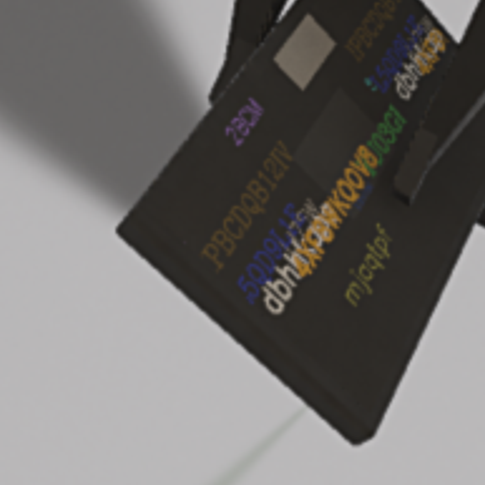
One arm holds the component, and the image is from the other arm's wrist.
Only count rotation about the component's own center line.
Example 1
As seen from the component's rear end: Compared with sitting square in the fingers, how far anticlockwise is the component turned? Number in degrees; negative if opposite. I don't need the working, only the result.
25

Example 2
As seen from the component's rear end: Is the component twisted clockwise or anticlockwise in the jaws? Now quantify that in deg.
25° anticlockwise

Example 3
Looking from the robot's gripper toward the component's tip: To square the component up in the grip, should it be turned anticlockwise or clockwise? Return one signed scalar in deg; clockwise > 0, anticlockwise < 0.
25
